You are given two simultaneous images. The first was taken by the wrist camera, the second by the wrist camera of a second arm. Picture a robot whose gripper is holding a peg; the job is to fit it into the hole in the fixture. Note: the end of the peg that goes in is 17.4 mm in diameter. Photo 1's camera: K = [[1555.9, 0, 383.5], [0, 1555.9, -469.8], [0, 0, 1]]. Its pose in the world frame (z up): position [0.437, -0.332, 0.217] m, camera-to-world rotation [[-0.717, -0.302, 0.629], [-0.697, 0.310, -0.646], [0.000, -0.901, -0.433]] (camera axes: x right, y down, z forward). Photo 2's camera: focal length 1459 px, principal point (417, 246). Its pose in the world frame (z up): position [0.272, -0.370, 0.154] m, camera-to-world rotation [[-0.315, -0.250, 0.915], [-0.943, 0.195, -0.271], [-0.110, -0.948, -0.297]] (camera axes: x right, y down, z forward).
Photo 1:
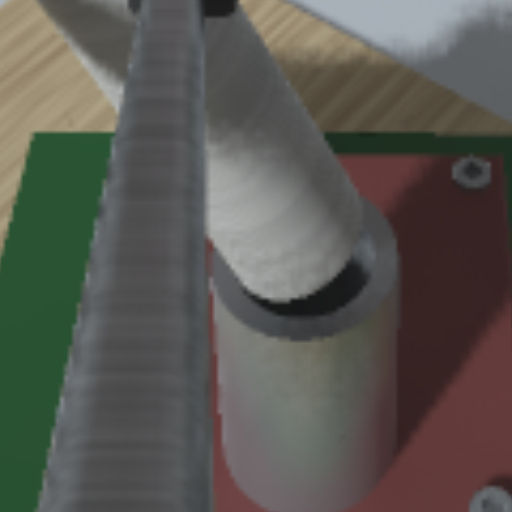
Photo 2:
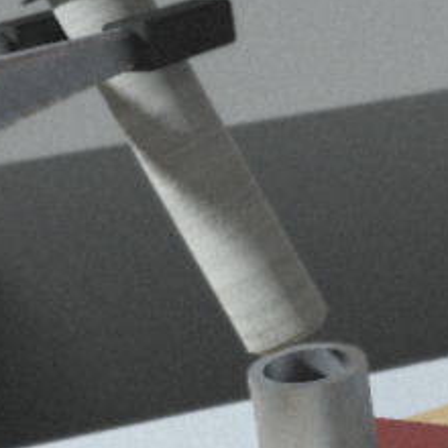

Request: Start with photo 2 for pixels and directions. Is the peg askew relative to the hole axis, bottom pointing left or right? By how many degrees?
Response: Right, 21°

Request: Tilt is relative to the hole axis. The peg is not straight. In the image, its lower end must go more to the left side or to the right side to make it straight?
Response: left

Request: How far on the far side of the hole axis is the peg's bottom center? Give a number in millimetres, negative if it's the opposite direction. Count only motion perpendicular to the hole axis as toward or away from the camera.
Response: -3.3

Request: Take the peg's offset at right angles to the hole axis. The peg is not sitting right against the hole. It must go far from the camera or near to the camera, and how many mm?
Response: Far from the camera, by 3.3 mm.

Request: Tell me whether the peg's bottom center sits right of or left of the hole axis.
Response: Left

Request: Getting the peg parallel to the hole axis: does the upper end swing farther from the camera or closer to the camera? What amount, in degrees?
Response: Closer, 6°
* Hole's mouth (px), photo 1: (304, 256)
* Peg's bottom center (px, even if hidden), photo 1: (302, 239)
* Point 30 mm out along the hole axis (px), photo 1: (299, 81)
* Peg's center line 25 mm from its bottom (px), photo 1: (221, 118)
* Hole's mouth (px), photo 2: (307, 365)
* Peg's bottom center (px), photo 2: (292, 336)
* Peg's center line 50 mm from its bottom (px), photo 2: (165, 112)
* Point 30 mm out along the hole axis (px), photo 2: (286, 222)
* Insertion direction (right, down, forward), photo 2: [0.11, 0.95, 0.30]
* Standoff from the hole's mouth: 7.7 mm
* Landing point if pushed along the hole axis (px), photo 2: (297, 372)
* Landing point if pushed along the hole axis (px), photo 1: (304, 283)

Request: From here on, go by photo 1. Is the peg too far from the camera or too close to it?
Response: Too close to the camera, by 3.9 mm.

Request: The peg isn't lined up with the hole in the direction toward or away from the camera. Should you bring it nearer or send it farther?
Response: Farther
